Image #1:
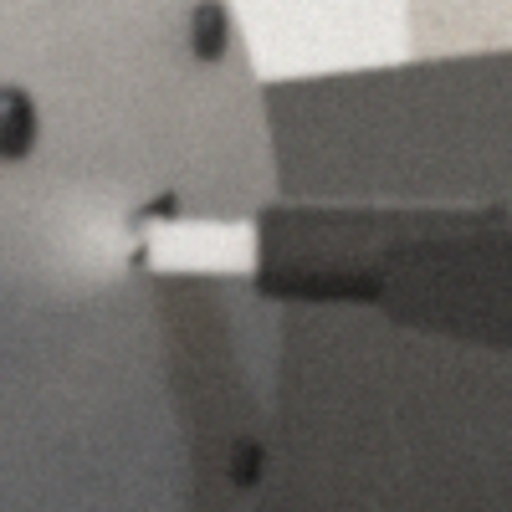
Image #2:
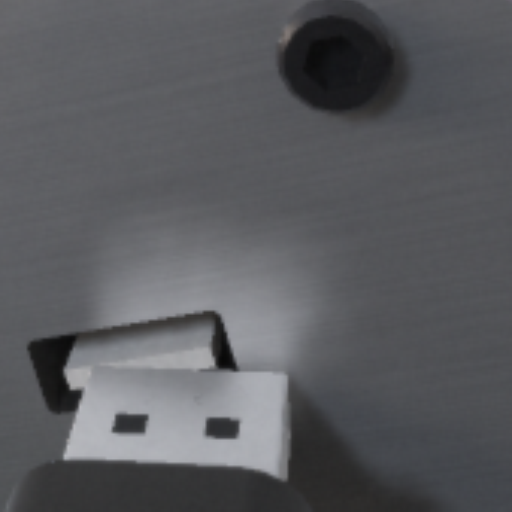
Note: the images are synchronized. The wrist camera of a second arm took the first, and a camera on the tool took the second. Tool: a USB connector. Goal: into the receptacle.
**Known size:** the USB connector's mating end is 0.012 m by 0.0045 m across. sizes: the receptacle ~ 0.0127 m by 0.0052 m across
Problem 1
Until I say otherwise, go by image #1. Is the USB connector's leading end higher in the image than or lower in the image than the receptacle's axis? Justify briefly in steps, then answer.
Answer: Leading end at (169, 245), receptacle at (152, 227)
Gap along the axis ≈ 0.4 mm
Pushed straight in, it lands at (166, 244)
Its miss has a component of 17.4 px down in the image
Scale that way ≈ 9.64 px/mm
Offset = 17.4 / 9.64 = 1.8 mm
Answer: Lower

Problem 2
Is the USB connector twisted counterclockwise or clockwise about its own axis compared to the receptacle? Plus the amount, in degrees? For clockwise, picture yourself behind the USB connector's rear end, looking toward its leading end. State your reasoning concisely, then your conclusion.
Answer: Across its leading end, its midline runs from (169, 223) to (169, 266)
Matched to the receptacle, that would run from (167, 224) to (171, 265)
So it's rolled about 13° clockwise
Answer: Clockwise, 13°

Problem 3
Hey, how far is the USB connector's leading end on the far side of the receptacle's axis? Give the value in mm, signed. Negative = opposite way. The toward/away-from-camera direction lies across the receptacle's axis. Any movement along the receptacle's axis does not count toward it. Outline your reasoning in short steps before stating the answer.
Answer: Image #1: leading end at (169, 245), receptacle at (152, 227)
Image #2: leading end at (189, 400), receptacle at (132, 363)
Let g be the gap along the axis, d the offset away from image #1's camera, and s the offset downward in image #1
s ≈ 1.8 mm
In image #1 it looks 1.8 mm out along the axis: 0.91 g + 0.42 d = 1.8
In image #2 it looks 4.0 mm across the axis (right is positive): 0.96 d + 0.28 s = 4.0
Solving: g = 0.3 mm, d = 3.6 mm
Answer: 3.6

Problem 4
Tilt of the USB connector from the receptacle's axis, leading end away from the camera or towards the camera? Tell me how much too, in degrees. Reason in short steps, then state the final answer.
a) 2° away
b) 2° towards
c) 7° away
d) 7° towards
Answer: If it were straight, the USB connector would be seen about 66° from end-on
It's seen about 68° from end-on
Its rear end leans 68 - 66 = 2° away from the camera, so its leading end points towards the camera
Answer: b
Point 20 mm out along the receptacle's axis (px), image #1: (334, 232)
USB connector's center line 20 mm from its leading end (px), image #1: (351, 250)
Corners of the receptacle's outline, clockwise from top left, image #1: (124, 219), (174, 187), (178, 234), (129, 269)
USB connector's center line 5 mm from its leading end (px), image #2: (179, 453)
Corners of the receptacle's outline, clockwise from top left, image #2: (24, 341), (218, 308), (243, 385), (49, 415)
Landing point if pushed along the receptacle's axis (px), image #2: (190, 396)
